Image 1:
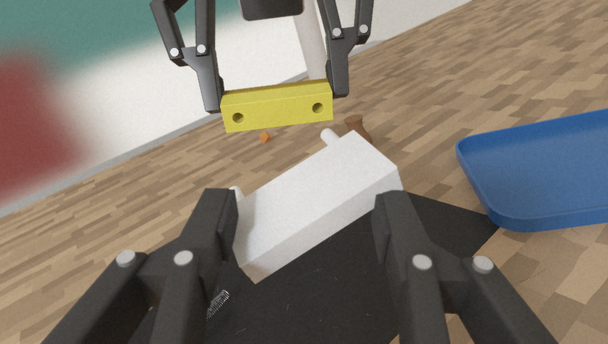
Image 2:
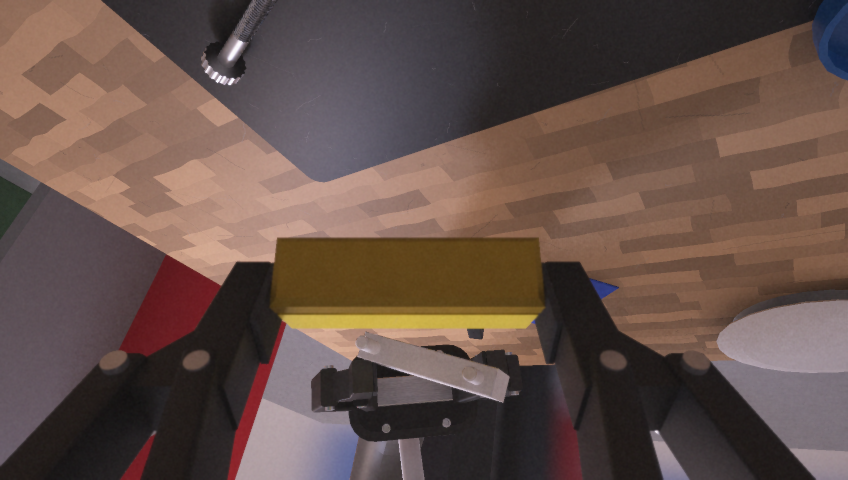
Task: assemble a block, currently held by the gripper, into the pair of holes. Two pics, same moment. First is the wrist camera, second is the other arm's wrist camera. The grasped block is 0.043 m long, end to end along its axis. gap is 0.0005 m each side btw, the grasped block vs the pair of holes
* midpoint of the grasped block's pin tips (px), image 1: (280, 162)
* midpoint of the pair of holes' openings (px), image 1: (278, 113)
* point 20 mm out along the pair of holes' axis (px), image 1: (279, 130)
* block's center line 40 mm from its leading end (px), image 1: (321, 221)
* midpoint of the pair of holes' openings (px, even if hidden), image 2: (409, 297)
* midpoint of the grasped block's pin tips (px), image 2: (412, 356)
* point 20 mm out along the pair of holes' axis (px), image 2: (410, 315)
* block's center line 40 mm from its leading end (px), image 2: (441, 370)
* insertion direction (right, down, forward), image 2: [0.00, -0.37, -0.93]
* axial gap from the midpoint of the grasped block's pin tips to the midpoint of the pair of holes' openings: 59 mm
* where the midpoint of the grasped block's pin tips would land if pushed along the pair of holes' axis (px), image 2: (410, 320)
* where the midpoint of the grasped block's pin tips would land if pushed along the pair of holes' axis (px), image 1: (277, 103)
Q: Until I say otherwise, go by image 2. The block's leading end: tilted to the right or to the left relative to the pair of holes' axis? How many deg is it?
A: left, 18°
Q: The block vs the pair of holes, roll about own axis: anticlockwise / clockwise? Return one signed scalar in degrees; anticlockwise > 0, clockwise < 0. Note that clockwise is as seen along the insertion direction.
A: 18
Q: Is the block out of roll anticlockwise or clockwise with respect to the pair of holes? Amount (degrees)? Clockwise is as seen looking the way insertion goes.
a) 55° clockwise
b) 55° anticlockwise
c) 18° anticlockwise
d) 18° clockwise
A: c
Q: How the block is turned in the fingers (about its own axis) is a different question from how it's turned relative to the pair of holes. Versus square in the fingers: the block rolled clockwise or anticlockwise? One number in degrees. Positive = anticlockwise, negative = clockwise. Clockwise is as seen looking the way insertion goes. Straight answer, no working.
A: 23
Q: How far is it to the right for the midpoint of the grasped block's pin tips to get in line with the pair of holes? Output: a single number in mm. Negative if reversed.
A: 0
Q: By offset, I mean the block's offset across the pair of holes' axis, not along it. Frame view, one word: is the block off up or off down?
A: down
